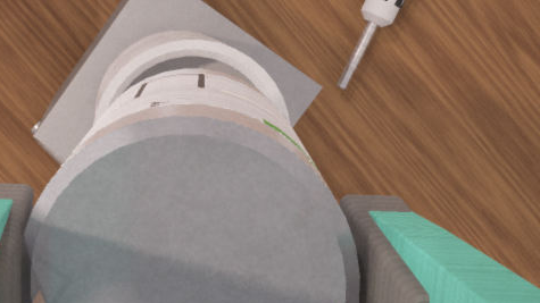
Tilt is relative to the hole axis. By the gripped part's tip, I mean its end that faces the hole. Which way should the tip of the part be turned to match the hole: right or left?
Left
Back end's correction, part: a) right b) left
a
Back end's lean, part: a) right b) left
b
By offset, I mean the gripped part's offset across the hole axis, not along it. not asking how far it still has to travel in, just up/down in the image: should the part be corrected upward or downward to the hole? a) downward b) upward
a
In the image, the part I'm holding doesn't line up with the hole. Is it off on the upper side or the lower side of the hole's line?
upper
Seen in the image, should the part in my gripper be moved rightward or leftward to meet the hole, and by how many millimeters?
Rightward, 5.7 mm
